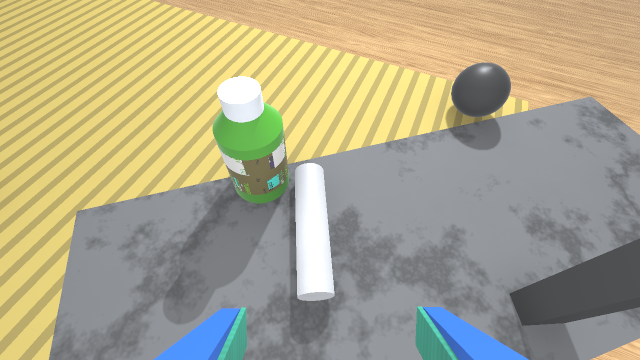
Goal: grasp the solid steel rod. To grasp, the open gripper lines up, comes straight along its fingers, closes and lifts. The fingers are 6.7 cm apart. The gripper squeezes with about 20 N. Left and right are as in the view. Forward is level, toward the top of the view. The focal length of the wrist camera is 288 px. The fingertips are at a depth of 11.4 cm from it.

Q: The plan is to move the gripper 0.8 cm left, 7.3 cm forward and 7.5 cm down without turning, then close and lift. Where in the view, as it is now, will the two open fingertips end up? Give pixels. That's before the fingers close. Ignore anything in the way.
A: (269, 232) and (357, 232)

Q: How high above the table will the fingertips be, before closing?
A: 2.6 cm

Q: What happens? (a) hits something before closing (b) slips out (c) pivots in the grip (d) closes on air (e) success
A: b

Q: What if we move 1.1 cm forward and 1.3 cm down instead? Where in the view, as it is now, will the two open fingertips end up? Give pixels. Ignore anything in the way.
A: (255, 303) and (402, 302)

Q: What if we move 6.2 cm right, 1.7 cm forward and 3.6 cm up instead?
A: (423, 254) and (622, 254)
